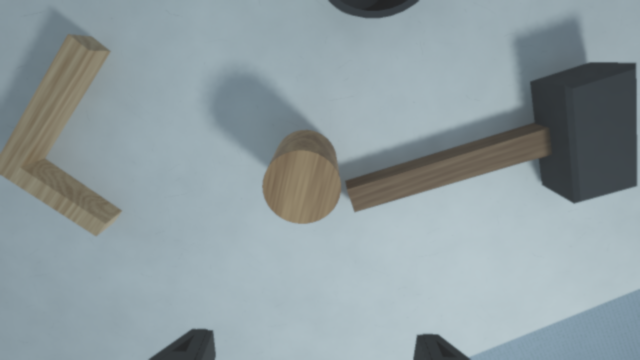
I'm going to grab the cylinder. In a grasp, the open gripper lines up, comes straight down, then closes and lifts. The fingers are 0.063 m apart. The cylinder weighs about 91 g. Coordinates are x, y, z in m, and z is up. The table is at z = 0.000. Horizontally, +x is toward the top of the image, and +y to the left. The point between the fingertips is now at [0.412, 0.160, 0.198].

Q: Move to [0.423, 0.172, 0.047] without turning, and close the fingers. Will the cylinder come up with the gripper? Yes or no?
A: Yes
